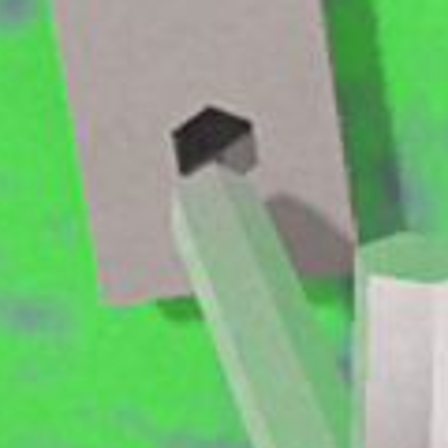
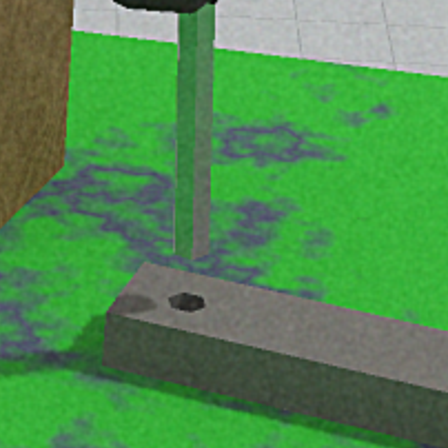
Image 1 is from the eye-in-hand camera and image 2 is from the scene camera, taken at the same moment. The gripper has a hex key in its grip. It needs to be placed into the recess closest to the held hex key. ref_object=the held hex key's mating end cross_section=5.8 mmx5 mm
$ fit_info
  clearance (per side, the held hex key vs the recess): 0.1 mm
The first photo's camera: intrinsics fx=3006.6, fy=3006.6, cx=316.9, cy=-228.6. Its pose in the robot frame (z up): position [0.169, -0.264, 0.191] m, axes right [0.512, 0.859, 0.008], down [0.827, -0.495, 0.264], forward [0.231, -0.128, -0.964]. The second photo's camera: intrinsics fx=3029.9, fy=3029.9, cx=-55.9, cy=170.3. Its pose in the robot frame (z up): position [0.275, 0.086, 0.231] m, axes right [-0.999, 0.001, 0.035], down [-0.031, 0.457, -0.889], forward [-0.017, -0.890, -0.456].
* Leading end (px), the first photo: [211, 203]
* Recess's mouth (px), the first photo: [215, 148]
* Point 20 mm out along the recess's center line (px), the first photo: [207, 279]
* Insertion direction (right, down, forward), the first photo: [-0.01, -0.26, 0.96]
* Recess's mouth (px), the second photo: [187, 302]
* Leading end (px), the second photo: [191, 249]
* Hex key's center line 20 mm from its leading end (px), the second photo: [193, 140]
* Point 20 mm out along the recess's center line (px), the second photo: [196, 183]
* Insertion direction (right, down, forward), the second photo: [-0.04, 0.89, 0.46]
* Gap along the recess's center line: 9.0 mm
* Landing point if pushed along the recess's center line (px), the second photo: [187, 302]
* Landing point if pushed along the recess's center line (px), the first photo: [215, 148]
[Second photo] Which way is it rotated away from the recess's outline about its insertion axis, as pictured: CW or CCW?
CW
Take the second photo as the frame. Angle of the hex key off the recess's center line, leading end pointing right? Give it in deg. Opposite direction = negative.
3
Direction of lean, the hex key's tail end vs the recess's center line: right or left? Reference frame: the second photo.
Left
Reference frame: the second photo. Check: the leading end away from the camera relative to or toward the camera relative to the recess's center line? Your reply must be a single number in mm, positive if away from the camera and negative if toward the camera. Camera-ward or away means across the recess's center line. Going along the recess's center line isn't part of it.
0.0
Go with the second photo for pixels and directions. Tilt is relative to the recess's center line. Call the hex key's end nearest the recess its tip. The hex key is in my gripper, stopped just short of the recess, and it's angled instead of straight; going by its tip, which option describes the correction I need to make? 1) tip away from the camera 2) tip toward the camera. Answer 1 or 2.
2
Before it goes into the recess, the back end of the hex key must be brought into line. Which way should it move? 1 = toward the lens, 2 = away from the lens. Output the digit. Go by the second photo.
2
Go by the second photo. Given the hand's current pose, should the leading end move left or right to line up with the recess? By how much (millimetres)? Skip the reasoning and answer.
0.0 mm
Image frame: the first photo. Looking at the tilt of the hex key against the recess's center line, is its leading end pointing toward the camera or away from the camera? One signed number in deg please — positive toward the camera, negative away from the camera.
-2
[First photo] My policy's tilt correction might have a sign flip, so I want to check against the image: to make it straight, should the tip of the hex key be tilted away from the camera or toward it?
The tip should be tilted toward the camera.
